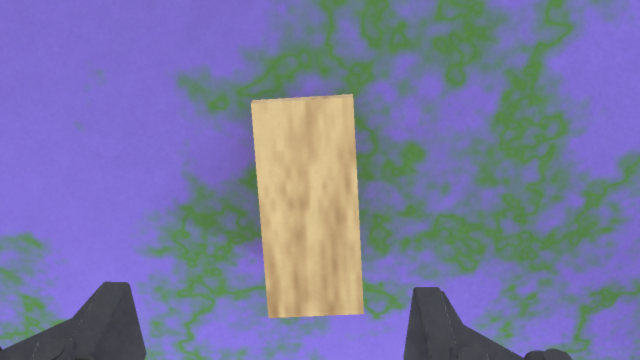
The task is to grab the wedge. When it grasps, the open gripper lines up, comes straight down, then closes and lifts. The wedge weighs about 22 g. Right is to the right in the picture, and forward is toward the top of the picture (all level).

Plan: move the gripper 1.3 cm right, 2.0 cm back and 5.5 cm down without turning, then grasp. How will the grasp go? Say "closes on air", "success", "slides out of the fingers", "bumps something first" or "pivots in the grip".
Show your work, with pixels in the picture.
Open fingertips: [242, 241] and [417, 244]
Their height above the table: 1.7 cm
Way in: clear.
The fingers overlap it by 0.8 cm from their tips.
Width at the pads: 3.3 cm
Once gripped, the pads press on it head-on.
Weight: about 22 g
Center of mass: [311, 224], 0.3 cm horizontally from the middle of where it's gripped
The pads can hold that.
Answer: success

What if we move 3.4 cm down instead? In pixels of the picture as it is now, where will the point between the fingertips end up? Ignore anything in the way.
[284, 232]
